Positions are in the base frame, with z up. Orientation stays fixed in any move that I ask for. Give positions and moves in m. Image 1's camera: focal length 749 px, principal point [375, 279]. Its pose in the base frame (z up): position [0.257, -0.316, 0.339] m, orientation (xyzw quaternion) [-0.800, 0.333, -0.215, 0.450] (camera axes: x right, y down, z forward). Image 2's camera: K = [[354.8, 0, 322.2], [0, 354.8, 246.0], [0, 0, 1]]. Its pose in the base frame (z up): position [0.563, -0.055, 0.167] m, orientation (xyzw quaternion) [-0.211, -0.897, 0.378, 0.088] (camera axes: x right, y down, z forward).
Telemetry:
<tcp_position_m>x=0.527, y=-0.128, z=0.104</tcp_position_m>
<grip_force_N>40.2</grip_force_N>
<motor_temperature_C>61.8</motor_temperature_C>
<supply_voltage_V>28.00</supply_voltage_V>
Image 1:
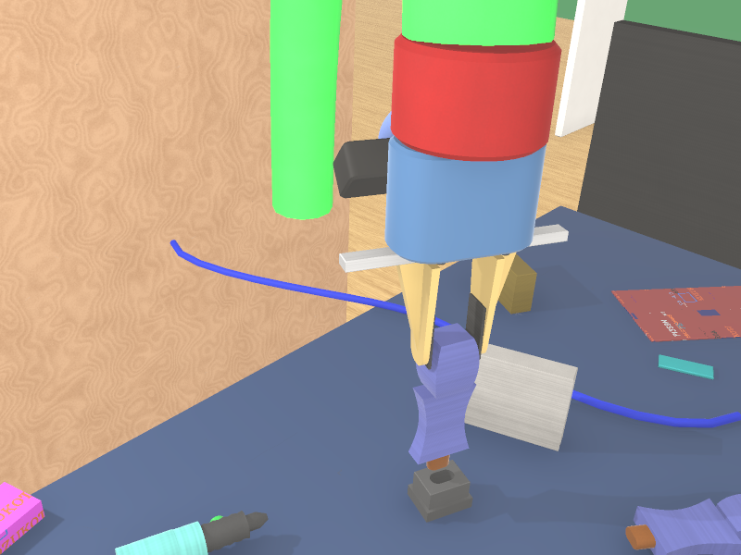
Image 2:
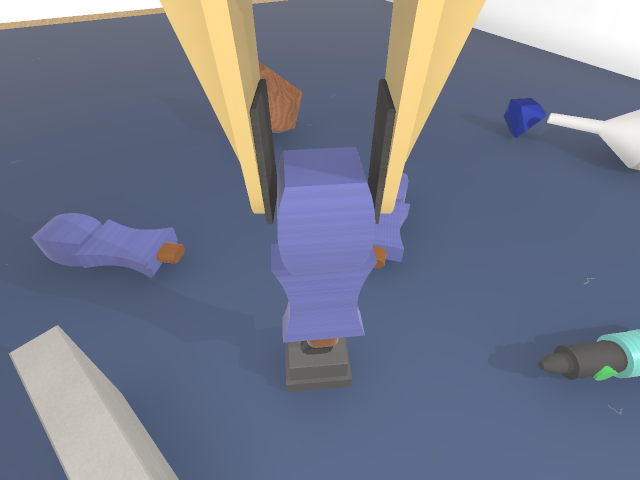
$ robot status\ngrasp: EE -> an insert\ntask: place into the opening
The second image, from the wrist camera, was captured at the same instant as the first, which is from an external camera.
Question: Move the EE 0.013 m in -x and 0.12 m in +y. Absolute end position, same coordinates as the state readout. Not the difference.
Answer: x=0.514, y=-0.008, z=0.104
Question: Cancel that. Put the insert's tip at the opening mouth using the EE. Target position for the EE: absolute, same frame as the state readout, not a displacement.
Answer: x=0.529, y=-0.131, z=0.096
